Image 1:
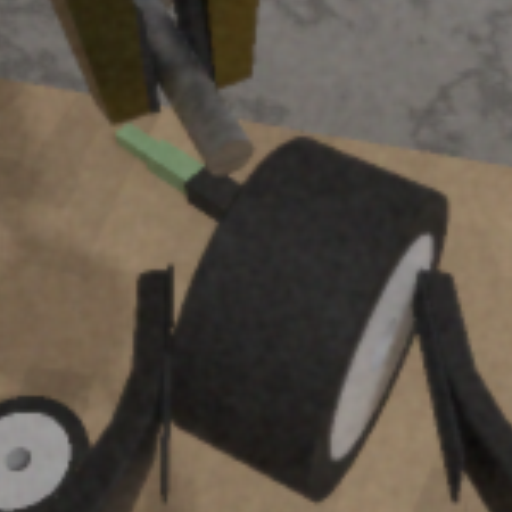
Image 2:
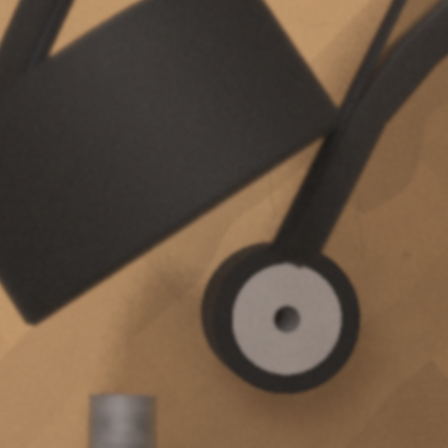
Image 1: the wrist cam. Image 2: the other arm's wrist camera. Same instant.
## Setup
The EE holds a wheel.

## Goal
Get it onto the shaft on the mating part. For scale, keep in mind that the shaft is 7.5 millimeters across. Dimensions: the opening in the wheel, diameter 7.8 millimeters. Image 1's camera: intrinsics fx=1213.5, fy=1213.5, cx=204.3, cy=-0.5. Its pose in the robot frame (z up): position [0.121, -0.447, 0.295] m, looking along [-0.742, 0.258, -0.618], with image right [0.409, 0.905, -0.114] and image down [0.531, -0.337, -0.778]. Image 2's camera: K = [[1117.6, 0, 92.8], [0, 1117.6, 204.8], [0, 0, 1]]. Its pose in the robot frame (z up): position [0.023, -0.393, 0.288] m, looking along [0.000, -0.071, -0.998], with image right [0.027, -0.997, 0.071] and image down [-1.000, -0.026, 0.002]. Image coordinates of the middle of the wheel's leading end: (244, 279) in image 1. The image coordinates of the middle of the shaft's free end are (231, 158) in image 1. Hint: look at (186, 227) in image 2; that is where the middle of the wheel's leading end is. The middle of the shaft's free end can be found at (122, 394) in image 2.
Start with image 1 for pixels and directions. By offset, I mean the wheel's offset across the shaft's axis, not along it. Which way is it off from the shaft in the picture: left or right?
Left

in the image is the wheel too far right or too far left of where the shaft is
too far left

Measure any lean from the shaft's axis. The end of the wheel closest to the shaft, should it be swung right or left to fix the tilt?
It should be swung right.
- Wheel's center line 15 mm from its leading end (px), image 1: (344, 326)
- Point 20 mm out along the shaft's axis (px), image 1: (294, 262)
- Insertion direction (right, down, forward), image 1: [-0.42, -0.63, 0.66]
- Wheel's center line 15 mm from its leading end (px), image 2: (113, 116)
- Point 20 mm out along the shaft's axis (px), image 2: (125, 213)
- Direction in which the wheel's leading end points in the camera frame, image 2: [0.55, 0.83, -0.06]
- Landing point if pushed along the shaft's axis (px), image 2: (185, 395)
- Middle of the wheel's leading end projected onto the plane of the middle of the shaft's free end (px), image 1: (187, 179)

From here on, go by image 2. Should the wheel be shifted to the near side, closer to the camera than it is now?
Yes

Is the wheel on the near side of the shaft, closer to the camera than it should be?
No

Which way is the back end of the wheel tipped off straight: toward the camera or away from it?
The back end is tipped toward the camera.
